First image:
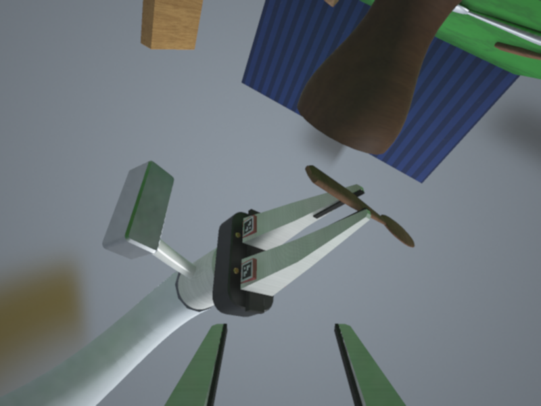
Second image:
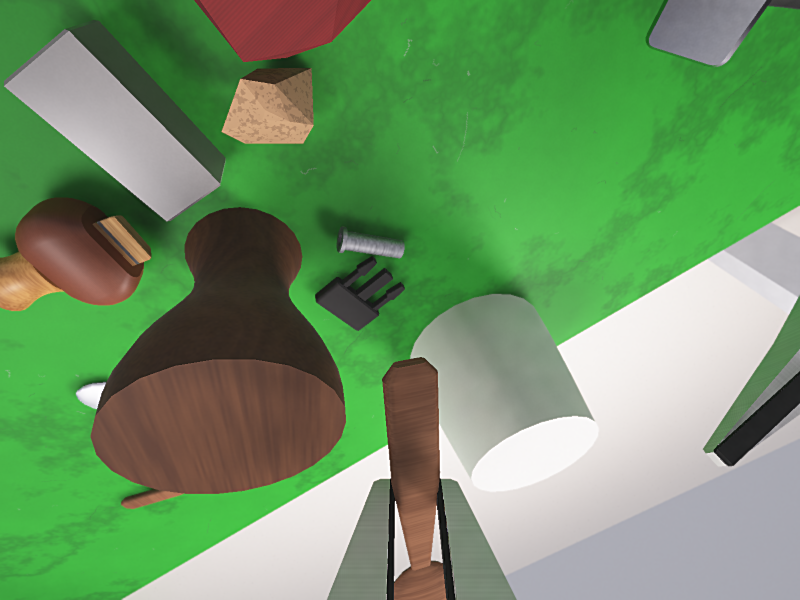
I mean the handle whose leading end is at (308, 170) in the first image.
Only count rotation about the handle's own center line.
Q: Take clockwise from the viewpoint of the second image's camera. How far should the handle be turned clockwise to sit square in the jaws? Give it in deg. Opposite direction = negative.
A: +15
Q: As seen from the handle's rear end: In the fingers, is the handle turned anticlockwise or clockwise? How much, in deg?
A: Clockwise, 15 degrees
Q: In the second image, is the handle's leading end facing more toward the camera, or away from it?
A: Toward
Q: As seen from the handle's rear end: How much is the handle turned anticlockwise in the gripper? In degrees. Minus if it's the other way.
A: -15
